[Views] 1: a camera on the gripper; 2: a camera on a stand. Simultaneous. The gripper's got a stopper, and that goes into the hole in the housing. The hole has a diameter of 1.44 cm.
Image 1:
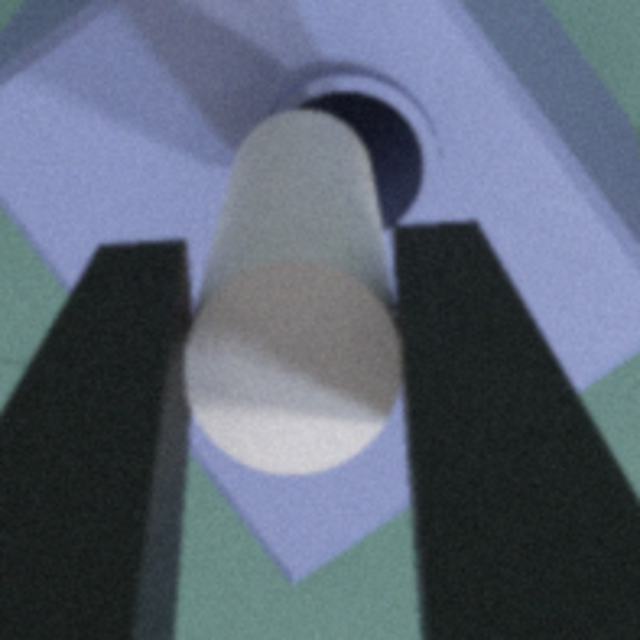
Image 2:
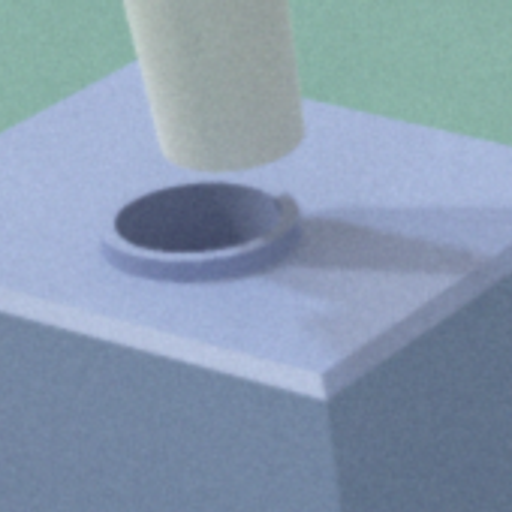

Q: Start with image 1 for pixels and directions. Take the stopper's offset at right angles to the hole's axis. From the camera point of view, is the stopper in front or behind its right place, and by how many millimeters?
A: In front, 1.1 mm
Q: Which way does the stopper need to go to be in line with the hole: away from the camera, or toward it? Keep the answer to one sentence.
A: It needs to go away from the camera.
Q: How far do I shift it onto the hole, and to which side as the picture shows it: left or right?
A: 3.8 mm to the right
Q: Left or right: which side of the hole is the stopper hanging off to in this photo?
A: left
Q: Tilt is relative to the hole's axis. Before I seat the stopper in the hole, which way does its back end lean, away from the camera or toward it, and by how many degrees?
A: Toward the camera, by 4 degrees.
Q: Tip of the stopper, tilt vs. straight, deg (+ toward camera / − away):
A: -4°
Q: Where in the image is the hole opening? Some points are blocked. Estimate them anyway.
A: (346, 165)
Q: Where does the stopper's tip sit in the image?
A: (301, 179)
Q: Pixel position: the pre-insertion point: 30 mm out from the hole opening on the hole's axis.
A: (326, 321)
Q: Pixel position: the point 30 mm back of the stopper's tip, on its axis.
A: (295, 322)
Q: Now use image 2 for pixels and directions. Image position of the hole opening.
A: (198, 217)
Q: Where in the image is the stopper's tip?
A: (233, 137)
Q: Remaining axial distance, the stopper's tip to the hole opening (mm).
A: 7.2 mm
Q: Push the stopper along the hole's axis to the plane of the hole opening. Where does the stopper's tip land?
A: (244, 216)
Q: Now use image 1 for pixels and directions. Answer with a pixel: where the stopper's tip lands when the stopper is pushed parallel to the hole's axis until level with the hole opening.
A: (307, 148)
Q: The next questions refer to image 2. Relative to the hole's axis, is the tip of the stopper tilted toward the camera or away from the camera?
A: Away
